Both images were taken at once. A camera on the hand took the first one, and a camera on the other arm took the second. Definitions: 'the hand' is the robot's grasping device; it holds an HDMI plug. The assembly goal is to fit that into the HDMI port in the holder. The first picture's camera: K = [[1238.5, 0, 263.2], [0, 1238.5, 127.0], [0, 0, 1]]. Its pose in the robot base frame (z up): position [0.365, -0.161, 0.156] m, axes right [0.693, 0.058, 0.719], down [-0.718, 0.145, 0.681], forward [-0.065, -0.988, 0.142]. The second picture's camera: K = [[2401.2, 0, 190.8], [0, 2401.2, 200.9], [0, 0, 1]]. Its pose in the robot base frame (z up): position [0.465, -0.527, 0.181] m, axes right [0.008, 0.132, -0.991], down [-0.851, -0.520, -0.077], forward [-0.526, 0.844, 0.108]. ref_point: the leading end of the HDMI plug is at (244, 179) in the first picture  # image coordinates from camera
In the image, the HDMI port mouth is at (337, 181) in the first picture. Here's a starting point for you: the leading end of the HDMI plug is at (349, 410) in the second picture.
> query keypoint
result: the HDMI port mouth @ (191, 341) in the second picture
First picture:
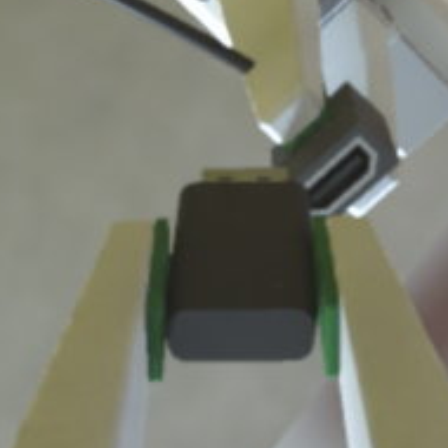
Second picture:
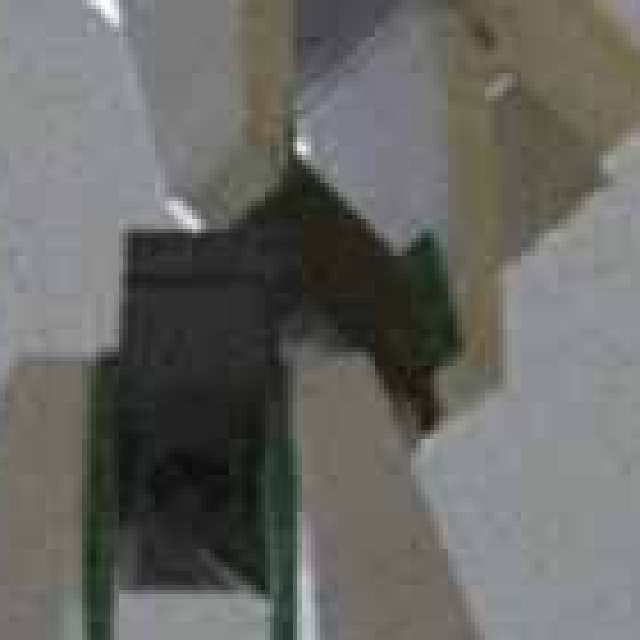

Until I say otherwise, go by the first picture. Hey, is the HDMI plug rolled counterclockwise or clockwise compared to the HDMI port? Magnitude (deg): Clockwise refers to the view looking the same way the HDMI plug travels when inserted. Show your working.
Across its leading end, its midline runs from (202, 180) to (287, 179)
Matched to the HDMI port, that would run from (215, 205) to (275, 152)
So it's rolled about 44° clockwise
Final answer: Clockwise, 44 degrees
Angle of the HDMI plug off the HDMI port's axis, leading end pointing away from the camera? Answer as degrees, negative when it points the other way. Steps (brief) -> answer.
If it were straight, the HDMI plug would be seen about 23° from end-on
It's seen about 26° from end-on
Its rear end leans 26 - 23 = 3° away from the camera, so its leading end points towards the camera
Final answer: -3
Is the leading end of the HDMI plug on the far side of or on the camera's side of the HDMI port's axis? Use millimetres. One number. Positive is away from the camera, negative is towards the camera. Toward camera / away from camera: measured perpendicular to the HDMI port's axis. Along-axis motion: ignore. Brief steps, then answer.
The first picture: leading end at (244, 179), HDMI port at (337, 181)
The second picture: leading end at (349, 410), HDMI port at (191, 341)
Let g be the gap along the axis, d the offset away from the first picture's camera, and s the offset to the right in the first picture
s ≈ -15.5 mm
In the first picture it looks -3.3 mm out along the axis: 0.41 g + 0.91 d + 0.08 s = -3.3
In the second picture it looks -5.8 mm out along the axis: 0.42 g - 0.55 d + 0.72 s = -5.8
Solving: g = 6.2 mm, d = -5.0 mm
Final answer: -5.0
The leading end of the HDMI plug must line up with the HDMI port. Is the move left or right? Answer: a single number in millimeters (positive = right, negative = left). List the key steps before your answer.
Leading end at (244, 179), HDMI port at (337, 181)
Gap along the axis ≈ 6.1 mm
Pushed straight in, it lands at (244, 165)
Its miss has a component of 90.2 px left
Scale that way ≈ 5.83 px/mm
Offset = 90.2 / 5.83 = 15.5 mm
Final answer: 15.5
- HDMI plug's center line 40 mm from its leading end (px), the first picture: (241, 306)
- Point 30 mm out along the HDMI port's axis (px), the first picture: (353, 260)
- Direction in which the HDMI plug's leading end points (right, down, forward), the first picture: [0.00, -0.39, 0.92]
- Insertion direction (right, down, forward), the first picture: [-0.03, -0.36, 0.93]
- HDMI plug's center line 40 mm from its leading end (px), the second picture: (319, 248)
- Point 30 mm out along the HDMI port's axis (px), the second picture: (191, 205)
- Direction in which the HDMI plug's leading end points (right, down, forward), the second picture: [0.01, 0.32, -0.95]
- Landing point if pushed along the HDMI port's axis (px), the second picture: (353, 443)
